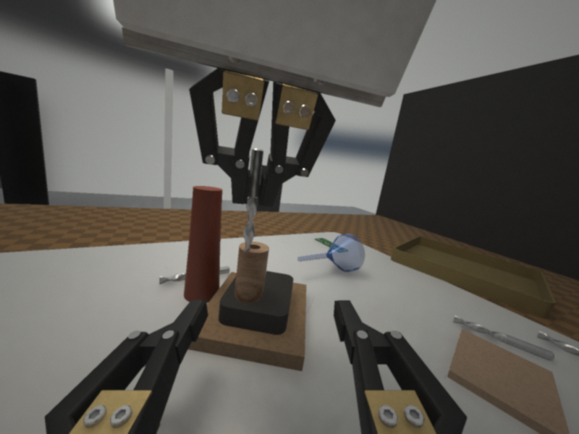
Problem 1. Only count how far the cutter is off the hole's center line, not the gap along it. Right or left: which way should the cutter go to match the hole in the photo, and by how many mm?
Right, 4.6 mm
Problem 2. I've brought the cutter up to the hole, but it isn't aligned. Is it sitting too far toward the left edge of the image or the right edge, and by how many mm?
The left edge, 4.6 mm
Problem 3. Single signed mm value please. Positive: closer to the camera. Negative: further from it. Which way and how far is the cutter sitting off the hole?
7.8
